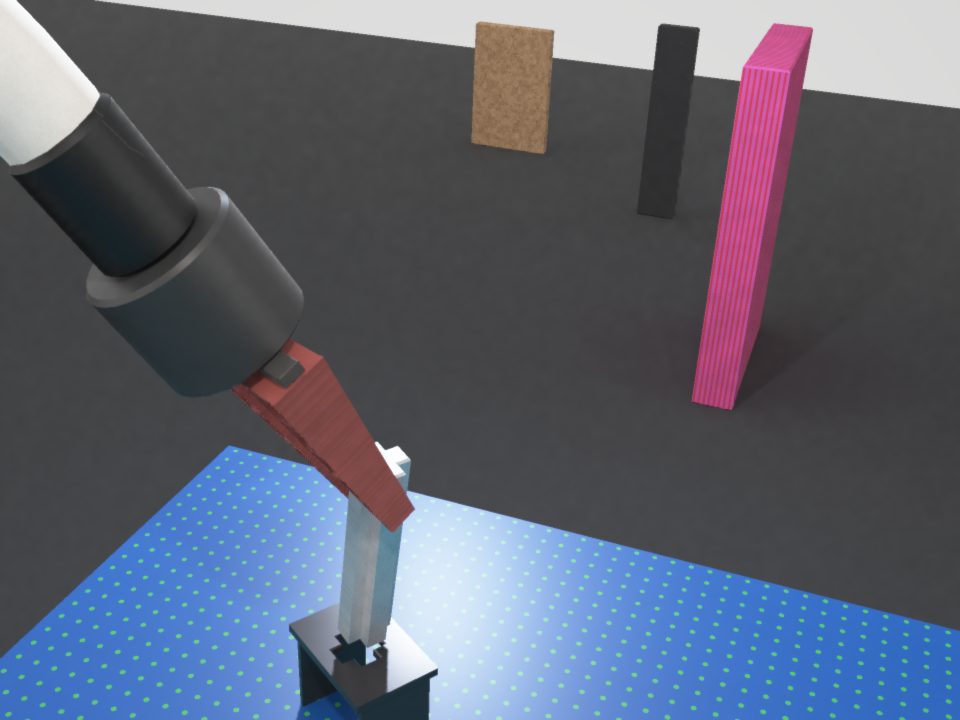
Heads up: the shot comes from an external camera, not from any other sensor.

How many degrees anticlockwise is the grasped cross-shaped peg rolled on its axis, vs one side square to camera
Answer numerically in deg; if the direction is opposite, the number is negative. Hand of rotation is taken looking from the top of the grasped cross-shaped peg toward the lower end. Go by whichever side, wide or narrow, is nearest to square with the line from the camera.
36
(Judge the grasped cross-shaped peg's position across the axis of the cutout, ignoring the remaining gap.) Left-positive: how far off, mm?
-3.2 mm
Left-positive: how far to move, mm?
3.2 mm
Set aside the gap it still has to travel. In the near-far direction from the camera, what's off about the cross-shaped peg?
It's too far from the camera.
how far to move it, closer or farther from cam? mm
closer, 5.5 mm
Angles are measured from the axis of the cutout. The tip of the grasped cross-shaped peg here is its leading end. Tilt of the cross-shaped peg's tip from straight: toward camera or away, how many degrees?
Away, 8°
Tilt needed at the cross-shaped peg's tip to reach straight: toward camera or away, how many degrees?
Toward, 8°
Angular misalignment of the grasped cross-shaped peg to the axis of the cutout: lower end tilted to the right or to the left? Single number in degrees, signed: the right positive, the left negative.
-4
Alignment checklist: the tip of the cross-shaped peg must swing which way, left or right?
right
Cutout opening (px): x=357, y=646
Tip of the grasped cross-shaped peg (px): x=363, y=628
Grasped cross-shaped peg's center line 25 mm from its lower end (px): x=367, y=596
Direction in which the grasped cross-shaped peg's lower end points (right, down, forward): [-0.13, 0.80, 0.59]
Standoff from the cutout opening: 7.2 mm
